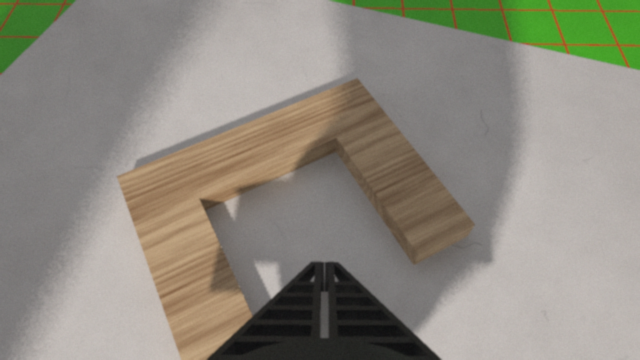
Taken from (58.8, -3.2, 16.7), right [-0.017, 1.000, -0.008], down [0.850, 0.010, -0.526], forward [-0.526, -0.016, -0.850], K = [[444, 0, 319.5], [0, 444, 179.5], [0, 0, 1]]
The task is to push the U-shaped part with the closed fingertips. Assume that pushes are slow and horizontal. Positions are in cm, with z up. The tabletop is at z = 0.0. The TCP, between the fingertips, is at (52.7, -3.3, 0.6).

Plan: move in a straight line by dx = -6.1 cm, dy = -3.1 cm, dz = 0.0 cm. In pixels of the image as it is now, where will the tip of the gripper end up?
(257, 138)

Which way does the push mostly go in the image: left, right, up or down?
up

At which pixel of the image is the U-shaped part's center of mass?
(281, 190)

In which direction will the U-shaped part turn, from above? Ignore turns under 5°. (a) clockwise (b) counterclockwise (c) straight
c
